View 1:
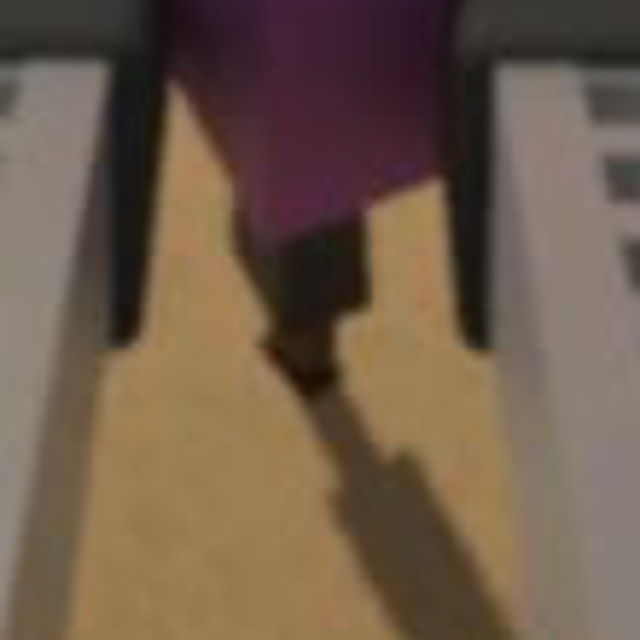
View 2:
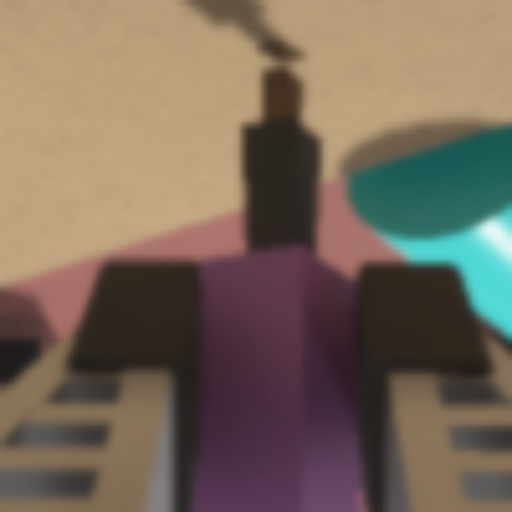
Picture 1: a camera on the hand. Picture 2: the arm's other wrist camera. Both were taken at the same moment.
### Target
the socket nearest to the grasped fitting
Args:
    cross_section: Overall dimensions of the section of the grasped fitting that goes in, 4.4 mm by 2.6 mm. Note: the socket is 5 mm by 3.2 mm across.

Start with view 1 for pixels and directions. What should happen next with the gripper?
Tilt the grasped fitting's back end 3° left and 3° toward the camera, pivoting on its tip. Turn it 11° counterclockwise, as seen from its back end. Then push it straight in.
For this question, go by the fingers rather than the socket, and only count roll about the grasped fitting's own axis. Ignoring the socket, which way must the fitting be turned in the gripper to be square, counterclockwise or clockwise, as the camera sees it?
It must be turned clockwise in the gripper.
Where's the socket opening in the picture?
(302,357)
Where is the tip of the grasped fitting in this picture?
(299,334)
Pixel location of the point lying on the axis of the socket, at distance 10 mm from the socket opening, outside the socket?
(292,257)
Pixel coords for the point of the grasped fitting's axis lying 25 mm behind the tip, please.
(302,35)
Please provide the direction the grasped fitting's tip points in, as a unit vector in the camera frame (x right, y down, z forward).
[-0.01, 0.74, 0.67]
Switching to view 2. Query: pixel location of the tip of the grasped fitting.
(282,75)
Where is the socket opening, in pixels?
(281,52)
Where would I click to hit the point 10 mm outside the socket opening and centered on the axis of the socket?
(286,152)
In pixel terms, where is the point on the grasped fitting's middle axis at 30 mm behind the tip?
(279,403)
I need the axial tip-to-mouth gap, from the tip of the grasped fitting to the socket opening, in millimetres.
2 mm
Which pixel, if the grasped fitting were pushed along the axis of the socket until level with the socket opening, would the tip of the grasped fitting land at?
(281,52)
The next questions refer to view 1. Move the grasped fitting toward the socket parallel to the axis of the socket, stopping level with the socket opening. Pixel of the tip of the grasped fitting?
(302,357)
